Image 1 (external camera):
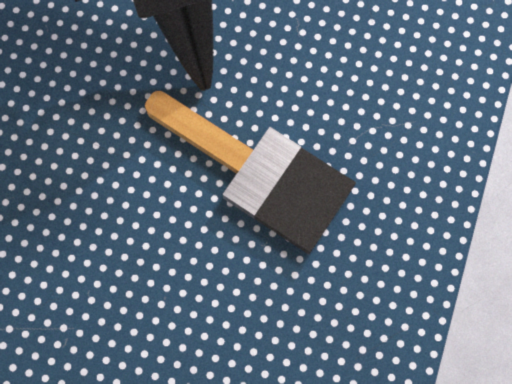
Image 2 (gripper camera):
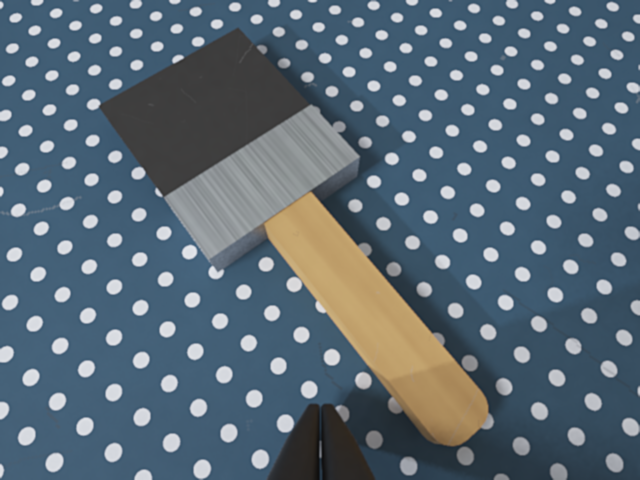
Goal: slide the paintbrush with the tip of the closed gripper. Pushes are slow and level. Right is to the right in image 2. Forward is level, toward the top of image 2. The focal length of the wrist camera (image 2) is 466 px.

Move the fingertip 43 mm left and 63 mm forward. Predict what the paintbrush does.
It slides, and turns clockwise by about 15° (seen from above).

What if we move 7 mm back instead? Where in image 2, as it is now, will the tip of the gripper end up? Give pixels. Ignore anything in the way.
(320, 452)
